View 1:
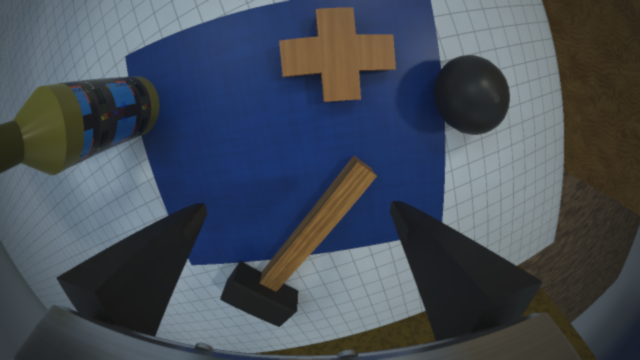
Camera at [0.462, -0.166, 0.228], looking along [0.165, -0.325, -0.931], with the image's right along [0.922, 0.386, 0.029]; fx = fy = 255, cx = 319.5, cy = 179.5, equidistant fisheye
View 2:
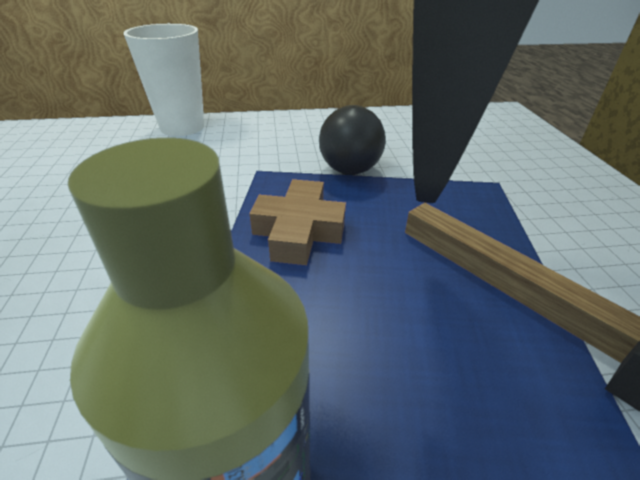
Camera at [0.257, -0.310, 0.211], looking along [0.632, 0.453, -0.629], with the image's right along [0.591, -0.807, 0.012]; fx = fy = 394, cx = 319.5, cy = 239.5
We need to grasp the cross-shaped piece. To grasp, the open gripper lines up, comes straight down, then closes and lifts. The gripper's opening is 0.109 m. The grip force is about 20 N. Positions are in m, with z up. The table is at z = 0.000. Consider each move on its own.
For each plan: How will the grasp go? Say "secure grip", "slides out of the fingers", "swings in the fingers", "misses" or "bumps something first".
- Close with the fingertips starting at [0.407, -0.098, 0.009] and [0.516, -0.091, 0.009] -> slides out of the fingers
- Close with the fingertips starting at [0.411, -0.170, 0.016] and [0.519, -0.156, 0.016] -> secure grip
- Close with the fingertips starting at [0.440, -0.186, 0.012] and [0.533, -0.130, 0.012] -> secure grip
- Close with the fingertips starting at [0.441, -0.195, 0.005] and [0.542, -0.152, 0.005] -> slides out of the fingers
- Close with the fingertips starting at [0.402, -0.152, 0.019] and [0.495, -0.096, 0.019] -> secure grip
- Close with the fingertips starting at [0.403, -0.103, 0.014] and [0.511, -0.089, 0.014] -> slides out of the fingers
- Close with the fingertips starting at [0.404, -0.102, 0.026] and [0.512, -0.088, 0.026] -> misses
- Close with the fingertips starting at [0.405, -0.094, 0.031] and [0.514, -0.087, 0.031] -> misses
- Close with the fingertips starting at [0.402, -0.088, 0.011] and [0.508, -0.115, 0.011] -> bumps something first
